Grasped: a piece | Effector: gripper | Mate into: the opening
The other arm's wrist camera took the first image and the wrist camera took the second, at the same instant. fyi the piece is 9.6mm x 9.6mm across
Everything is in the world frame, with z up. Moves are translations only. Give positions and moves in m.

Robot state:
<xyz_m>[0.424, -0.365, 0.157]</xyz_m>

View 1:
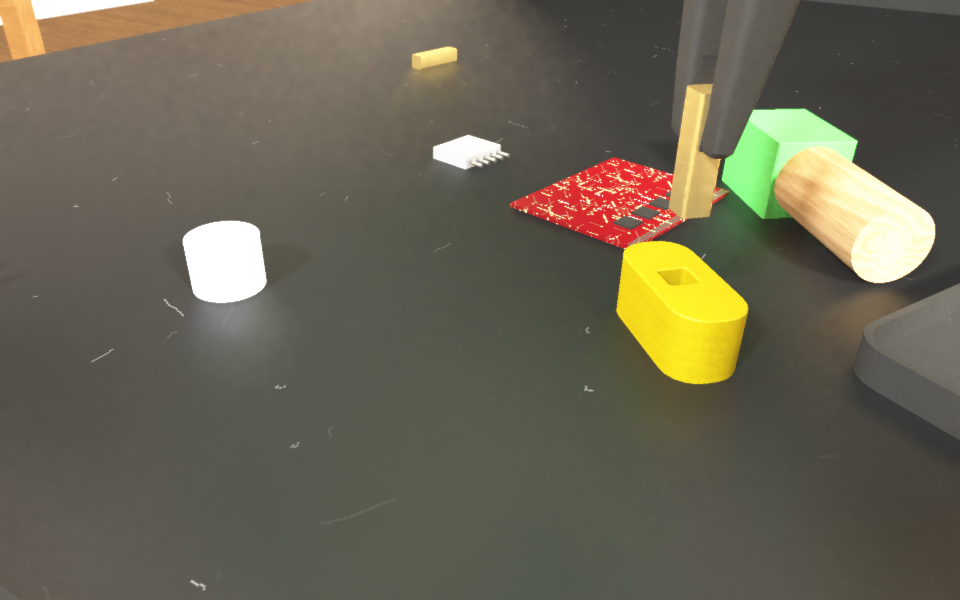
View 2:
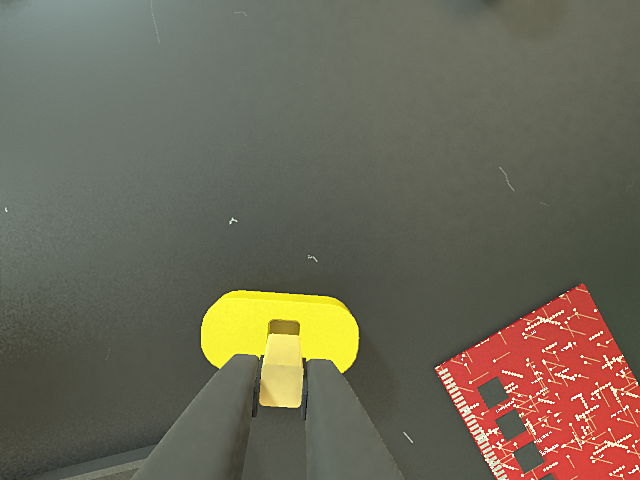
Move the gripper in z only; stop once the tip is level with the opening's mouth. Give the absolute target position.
[0.424, -0.365, 0.135]
